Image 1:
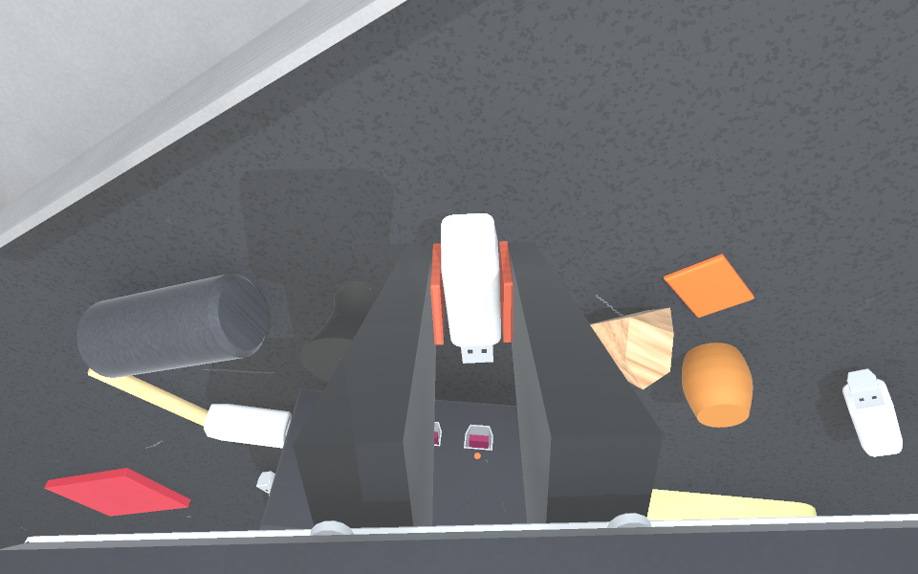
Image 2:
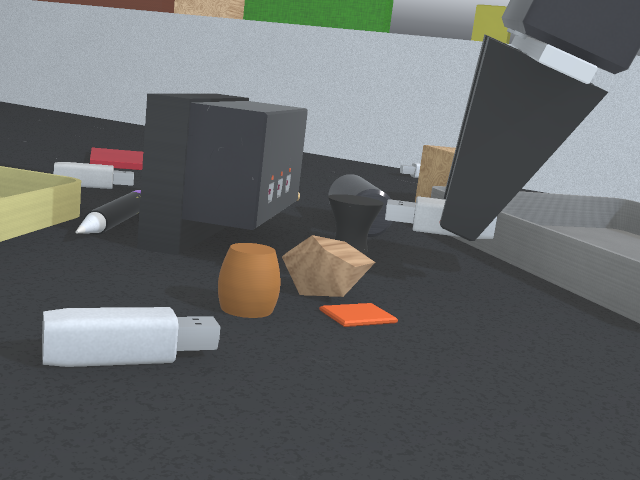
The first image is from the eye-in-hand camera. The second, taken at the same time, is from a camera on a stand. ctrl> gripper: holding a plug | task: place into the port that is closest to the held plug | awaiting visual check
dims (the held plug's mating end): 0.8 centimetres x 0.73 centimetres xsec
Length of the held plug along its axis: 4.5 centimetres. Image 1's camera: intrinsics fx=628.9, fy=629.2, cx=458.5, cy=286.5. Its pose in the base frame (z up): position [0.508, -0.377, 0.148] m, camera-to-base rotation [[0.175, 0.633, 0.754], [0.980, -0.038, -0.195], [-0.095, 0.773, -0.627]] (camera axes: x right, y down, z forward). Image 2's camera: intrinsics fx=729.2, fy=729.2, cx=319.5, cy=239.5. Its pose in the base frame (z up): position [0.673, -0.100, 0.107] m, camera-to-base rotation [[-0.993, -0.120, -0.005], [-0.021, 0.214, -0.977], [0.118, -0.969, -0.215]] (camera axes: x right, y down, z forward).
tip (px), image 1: (477, 351)
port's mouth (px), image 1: (478, 437)
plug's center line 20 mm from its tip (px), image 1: (473, 306)
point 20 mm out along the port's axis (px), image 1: (479, 407)
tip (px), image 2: (386, 209)
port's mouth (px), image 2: (270, 192)
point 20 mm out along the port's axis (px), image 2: (315, 199)
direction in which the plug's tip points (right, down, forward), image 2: [-0.99, -0.13, 0.10]
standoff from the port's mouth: 50.6 mm
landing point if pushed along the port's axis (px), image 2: (271, 192)
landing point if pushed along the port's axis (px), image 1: (476, 436)

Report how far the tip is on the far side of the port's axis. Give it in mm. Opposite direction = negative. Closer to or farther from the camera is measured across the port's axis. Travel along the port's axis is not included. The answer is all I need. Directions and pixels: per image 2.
0.8

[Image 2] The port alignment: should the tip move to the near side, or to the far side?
near side

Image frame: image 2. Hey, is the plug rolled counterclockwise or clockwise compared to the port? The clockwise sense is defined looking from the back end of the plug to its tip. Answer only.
counterclockwise

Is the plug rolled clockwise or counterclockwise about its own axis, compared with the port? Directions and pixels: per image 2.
counterclockwise

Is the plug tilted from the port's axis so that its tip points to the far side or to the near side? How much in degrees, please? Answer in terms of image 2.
3° to the near side

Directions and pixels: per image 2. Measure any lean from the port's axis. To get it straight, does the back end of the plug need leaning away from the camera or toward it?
Toward the camera

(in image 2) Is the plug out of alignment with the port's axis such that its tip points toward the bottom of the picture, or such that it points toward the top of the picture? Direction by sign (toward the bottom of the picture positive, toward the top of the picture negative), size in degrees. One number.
1

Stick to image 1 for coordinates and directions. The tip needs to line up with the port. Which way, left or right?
right

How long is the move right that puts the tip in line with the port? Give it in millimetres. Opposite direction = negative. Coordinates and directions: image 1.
0.8
